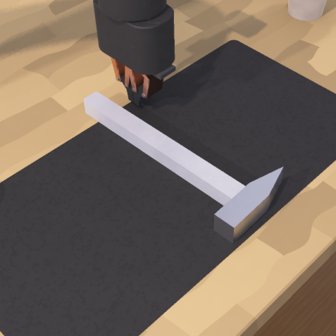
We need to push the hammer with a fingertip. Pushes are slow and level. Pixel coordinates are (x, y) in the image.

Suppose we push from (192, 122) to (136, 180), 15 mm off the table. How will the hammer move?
It slides, and turns counterclockwise by about 40° (seen from above).
